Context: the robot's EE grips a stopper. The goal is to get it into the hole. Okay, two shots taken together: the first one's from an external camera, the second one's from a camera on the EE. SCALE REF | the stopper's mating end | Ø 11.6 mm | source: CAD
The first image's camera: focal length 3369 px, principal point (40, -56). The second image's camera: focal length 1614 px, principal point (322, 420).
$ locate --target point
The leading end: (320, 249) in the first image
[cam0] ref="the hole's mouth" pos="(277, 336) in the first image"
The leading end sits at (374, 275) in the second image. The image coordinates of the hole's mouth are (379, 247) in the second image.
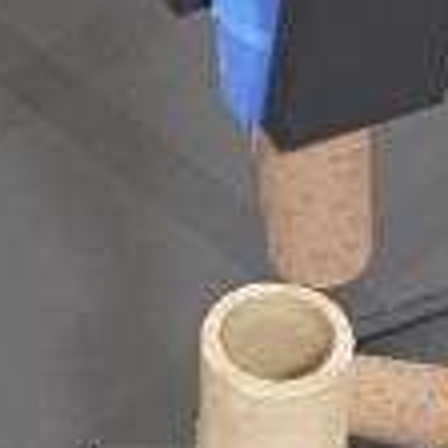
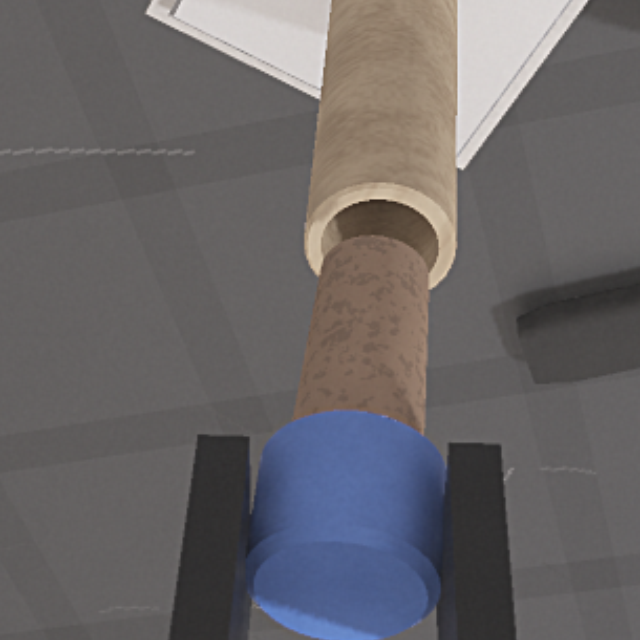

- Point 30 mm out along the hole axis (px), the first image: (287, 129)
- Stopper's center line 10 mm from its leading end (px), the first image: (314, 181)
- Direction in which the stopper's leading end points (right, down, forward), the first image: [0.11, 0.73, 0.67]
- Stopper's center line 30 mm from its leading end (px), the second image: (347, 525)
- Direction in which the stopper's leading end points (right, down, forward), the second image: [0.10, -0.76, 0.65]
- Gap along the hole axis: 1.05 cm
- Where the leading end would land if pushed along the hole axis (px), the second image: (378, 209)
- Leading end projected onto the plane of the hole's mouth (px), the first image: (315, 318)
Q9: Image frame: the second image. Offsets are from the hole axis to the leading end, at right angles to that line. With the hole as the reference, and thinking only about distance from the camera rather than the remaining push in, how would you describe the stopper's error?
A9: Closer to the camera than the target
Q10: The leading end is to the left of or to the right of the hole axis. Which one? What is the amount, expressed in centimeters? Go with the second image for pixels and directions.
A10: Left, 0.03 cm
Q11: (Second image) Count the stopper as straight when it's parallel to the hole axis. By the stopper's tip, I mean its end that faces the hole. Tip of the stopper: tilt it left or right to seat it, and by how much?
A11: Left by 2°
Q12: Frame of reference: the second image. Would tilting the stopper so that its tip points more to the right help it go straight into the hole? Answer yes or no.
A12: no
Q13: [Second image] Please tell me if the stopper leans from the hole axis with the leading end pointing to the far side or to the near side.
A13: Near side
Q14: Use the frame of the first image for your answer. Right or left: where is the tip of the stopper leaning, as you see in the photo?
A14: right
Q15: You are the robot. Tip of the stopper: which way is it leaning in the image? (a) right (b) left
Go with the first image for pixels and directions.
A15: a
